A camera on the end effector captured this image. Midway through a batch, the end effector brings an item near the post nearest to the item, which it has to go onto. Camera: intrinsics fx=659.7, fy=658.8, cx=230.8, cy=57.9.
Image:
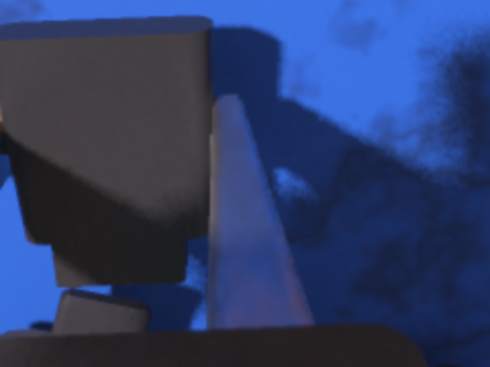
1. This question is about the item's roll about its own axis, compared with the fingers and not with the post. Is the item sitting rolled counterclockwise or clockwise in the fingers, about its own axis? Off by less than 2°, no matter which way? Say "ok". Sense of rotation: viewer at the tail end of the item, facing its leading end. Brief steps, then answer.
Across its leading end, its midline runs from [62, 271] to [187, 266]
Square in the fingers, that would run from [62, 271] to [187, 266]
So it's rolled about 0°
Final answer: ok
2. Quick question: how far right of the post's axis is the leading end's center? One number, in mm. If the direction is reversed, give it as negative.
1.8
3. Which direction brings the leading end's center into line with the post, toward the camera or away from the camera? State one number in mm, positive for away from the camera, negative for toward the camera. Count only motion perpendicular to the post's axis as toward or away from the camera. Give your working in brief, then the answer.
Leading end at [124, 269], post at [108, 299]
Gap along the axis ≈ 12.5 mm
Pushed straight on, it lands at [112, 313]
Its miss has a component of 13.4 px toward the camera
Scale that way ≈ 2.87 px/mm
Offset = 13.4 / 2.87 = 4.7 mm
Final answer: 4.7
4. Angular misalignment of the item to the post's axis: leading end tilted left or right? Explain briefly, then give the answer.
Leading end at [124, 269]
50 mm back along its center line: [103, 59]
If it were straight, that would be at [181, 66]
The difference has a component of 76.5 px left
At about 4.95 px/mm, that's 76.5 / 4.95 = 15.5 mm
Its tail end leans asin(15.5 / 50) = 18° that way, so its leading end points right
Final answer: right
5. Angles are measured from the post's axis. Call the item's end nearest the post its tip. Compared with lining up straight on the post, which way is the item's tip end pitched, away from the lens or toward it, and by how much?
Away from the lens, 2°
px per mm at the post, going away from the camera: 2.8
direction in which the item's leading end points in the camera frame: [0.03, 0.95, 0.32]
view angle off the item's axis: 55°
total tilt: 18°
